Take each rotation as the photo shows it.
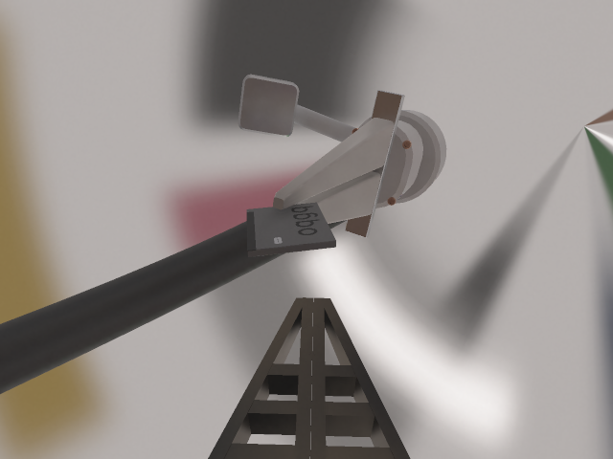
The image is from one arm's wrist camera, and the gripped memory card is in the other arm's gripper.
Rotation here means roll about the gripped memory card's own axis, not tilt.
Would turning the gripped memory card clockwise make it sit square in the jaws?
Yes
